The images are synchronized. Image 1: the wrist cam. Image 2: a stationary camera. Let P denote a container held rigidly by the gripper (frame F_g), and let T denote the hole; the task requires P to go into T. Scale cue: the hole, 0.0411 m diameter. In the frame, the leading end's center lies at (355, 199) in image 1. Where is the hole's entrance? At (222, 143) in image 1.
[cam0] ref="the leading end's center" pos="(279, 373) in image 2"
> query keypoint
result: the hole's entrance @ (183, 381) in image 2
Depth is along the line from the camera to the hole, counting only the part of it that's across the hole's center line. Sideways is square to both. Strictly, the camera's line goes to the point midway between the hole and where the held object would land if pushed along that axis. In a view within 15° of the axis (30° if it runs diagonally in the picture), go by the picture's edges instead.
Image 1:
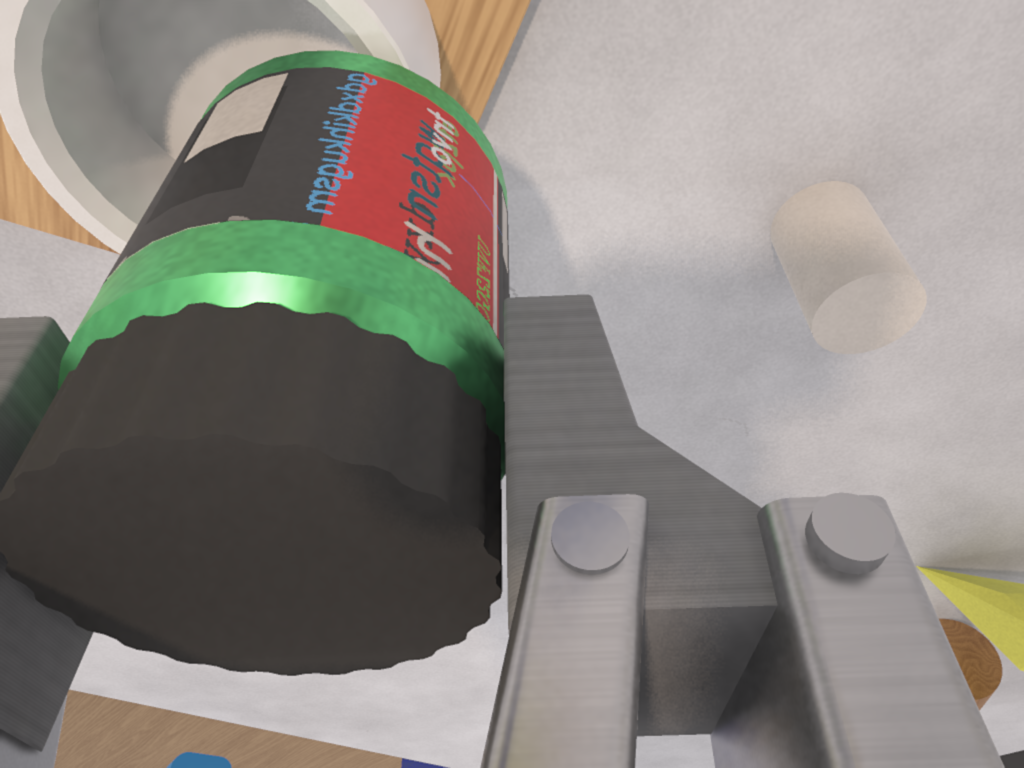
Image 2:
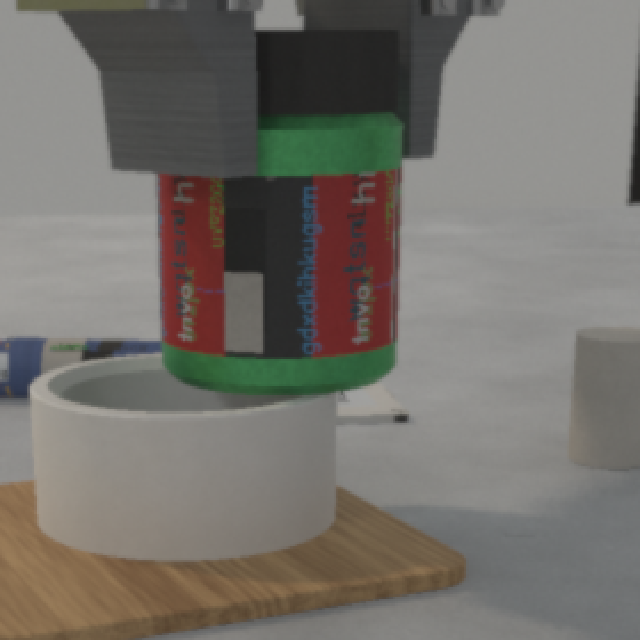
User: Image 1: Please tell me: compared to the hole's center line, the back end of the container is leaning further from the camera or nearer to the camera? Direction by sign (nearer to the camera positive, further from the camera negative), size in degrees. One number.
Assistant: 0
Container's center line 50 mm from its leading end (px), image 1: (274, 535)
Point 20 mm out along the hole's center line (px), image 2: (181, 258)
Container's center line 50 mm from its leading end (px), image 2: (279, 59)
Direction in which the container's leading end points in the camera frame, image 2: [0.00, 0.93, 0.36]
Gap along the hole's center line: 0 mm
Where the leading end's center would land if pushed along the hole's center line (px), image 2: (279, 373)
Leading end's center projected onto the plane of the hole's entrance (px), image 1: (356, 198)
